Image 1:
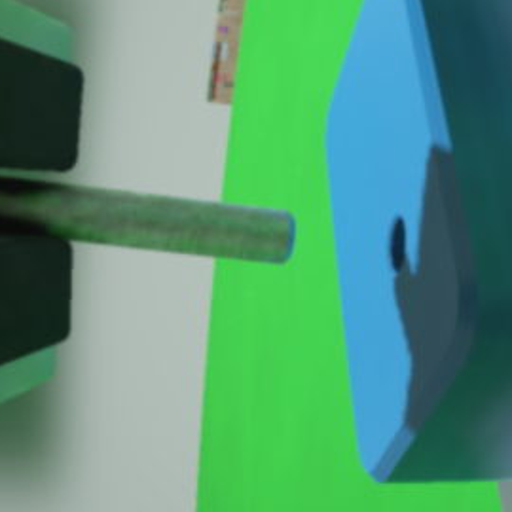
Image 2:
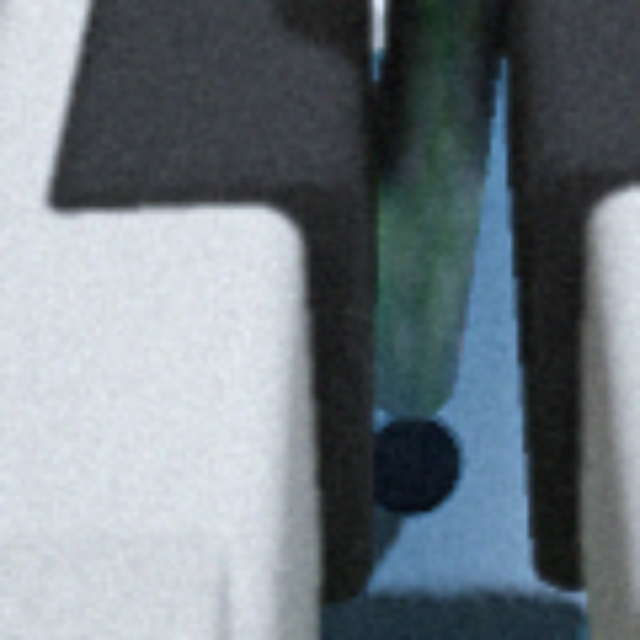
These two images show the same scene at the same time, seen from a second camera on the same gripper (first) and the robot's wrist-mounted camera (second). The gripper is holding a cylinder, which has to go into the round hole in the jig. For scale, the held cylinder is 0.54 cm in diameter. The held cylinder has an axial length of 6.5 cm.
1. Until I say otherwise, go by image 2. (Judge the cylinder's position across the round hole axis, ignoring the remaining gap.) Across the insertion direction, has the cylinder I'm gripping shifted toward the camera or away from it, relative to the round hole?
It has shifted away from the camera.

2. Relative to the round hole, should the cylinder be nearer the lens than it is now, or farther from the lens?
Nearer

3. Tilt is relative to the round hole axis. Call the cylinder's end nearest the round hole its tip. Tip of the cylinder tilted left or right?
Left

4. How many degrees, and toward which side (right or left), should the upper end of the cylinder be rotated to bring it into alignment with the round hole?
2.3° to the left

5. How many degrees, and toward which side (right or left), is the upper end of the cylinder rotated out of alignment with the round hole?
2.3° to the right
